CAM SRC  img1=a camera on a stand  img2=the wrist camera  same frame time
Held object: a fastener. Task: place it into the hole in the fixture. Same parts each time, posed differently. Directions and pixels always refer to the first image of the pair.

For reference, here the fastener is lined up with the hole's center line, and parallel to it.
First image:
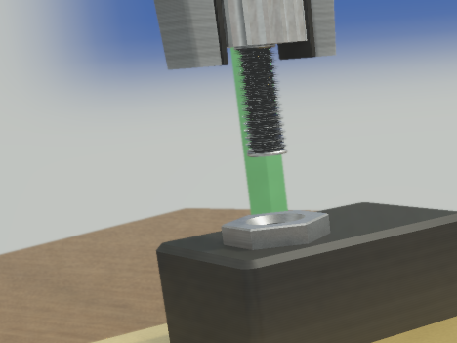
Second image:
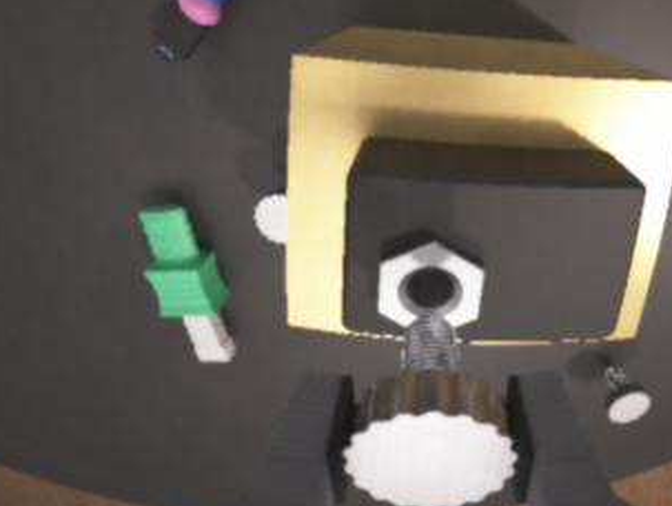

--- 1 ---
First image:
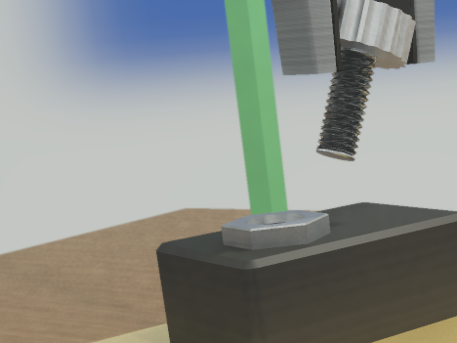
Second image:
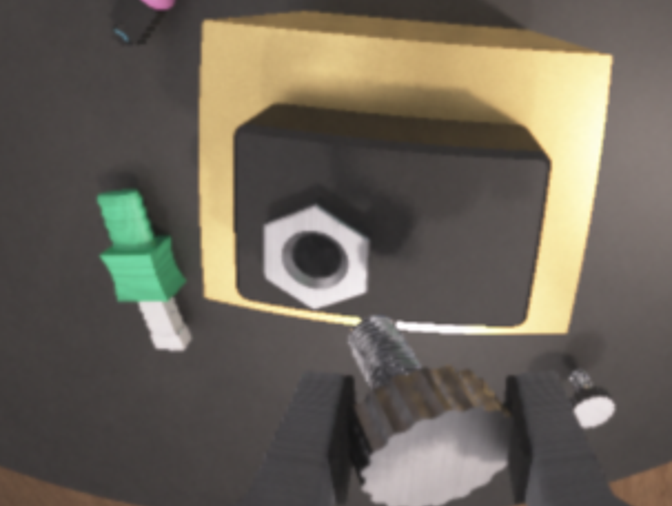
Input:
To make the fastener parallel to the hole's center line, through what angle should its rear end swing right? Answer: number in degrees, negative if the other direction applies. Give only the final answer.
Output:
-18
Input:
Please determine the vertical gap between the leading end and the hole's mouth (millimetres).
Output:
13.2

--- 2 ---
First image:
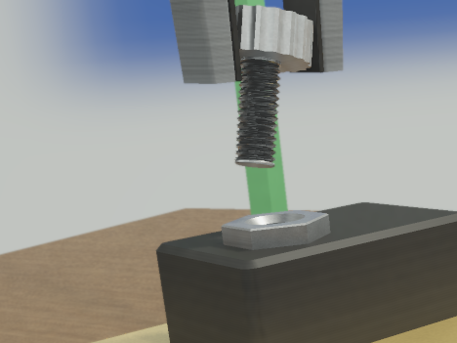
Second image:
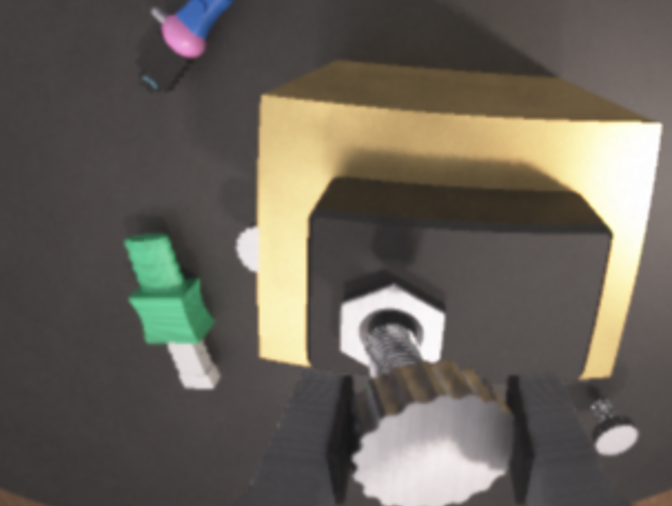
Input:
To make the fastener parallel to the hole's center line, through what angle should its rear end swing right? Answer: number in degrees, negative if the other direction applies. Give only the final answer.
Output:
-10
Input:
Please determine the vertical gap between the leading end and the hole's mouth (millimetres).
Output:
12.5
